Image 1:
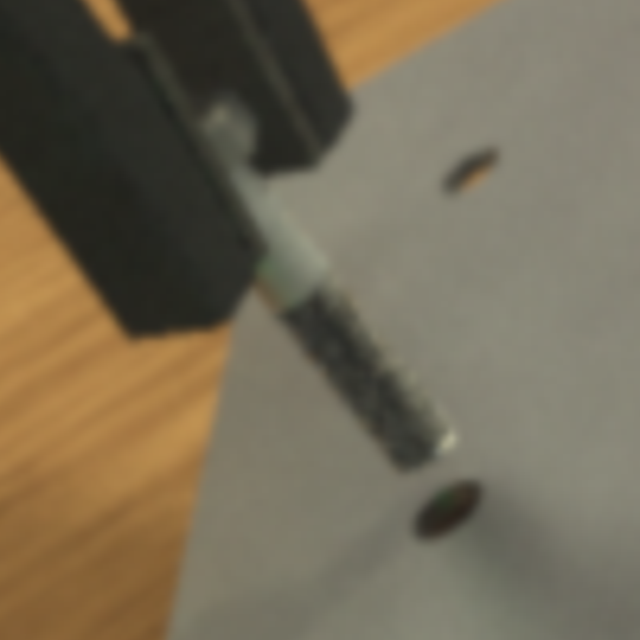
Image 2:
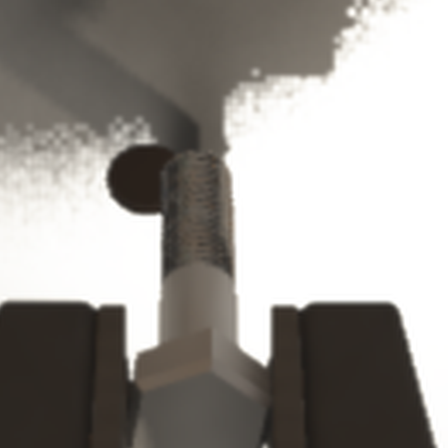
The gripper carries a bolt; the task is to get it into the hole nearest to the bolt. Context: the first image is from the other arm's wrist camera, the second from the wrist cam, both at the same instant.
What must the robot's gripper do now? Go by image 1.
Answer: Shift the bolt 2 mm to the left and 4 mm toward the viewer. Then guide it straight in.
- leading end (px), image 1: [425, 449]
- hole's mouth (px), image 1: [446, 510]
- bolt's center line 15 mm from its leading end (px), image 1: [318, 313]
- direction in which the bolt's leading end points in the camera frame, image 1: [0.57, 0.76, 0.30]
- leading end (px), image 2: [197, 181]
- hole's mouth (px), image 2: [146, 180]
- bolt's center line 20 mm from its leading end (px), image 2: [198, 313]
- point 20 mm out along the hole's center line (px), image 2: [140, 309]
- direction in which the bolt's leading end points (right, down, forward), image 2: [0.00, -0.57, 0.82]
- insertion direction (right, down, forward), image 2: [0.00, -0.57, 0.82]
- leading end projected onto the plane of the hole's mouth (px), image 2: [197, 162]
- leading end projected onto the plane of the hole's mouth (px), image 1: [448, 478]
